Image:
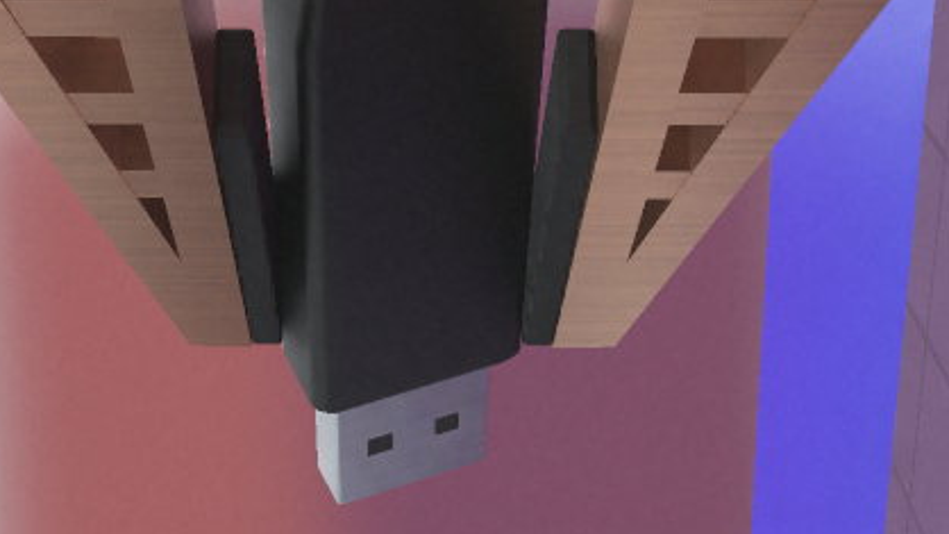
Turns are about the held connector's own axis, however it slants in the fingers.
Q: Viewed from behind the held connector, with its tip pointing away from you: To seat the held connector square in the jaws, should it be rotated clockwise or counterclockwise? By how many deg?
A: clockwise, 23 deg
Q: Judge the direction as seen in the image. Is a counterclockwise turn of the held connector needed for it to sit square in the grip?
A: no
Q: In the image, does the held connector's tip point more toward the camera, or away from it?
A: away
